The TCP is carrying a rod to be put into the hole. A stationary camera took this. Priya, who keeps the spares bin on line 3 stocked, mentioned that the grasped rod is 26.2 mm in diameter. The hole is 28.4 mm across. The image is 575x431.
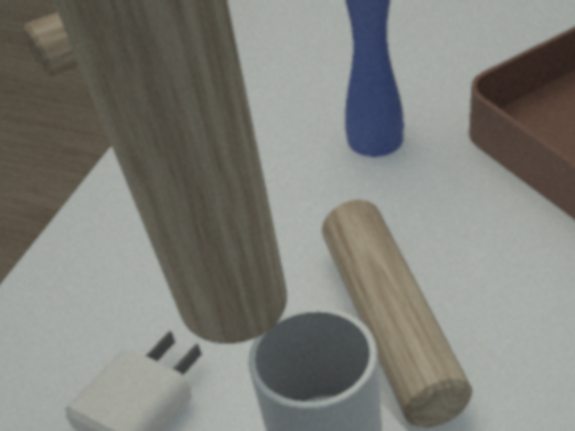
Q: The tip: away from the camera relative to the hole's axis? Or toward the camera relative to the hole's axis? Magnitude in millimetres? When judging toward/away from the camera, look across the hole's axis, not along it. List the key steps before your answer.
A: Tip at [234, 304], hole at [312, 354]
Gap along the axis ≈ 9.2 mm
Pushed straight in, it lands at [241, 328]
Its miss has a component of 40.1 px away from the camera
Scale that way ≈ 3.07 px/mm
Offset = 40.1 / 3.07 = 13.1 mm
So: Away, 13.1 mm
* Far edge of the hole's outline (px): [302, 313]
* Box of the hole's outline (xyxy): [255, 311, 370, 402]
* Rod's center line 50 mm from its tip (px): [187, 147]
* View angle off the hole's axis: 39 degrees
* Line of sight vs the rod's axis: 38 degrees
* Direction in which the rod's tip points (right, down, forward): [-0.01, 0.52, 0.86]
